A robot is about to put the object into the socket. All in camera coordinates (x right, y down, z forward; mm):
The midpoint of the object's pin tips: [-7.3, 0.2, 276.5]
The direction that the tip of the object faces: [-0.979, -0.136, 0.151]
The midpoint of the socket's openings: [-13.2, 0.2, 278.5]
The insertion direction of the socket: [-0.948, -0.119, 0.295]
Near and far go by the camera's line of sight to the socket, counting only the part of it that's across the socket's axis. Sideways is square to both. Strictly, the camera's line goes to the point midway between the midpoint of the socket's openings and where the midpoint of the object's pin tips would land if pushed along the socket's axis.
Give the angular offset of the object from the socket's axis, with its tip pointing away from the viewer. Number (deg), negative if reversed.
-8.5
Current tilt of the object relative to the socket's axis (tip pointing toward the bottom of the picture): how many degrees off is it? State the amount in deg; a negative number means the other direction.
-0.7
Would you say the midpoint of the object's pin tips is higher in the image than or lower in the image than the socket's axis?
higher
